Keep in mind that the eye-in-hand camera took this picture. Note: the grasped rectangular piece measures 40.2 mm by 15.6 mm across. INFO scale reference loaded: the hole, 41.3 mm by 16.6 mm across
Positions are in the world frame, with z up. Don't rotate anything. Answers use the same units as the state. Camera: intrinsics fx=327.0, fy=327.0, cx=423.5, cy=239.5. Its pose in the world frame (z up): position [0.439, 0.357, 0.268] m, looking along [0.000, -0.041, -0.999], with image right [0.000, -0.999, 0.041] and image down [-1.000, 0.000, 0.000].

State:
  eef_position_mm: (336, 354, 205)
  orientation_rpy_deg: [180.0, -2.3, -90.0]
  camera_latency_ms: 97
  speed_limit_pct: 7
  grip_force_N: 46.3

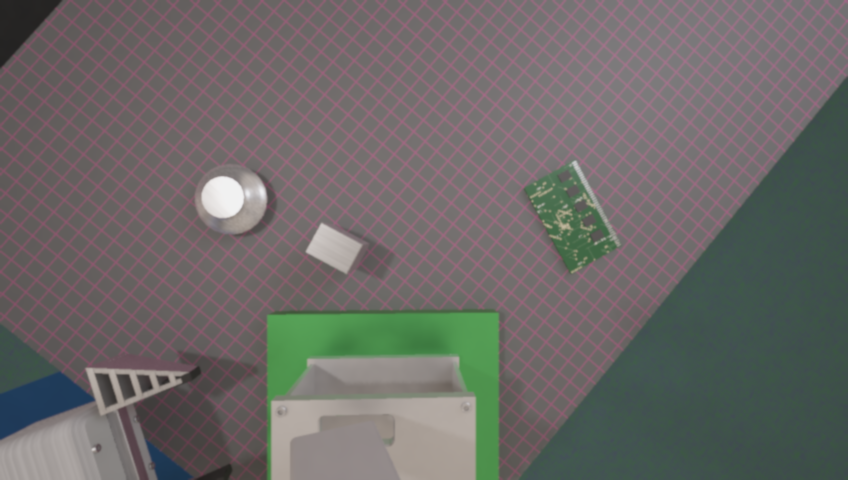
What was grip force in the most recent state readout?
46.3 N
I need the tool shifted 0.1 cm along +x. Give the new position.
(337, 354, 205)
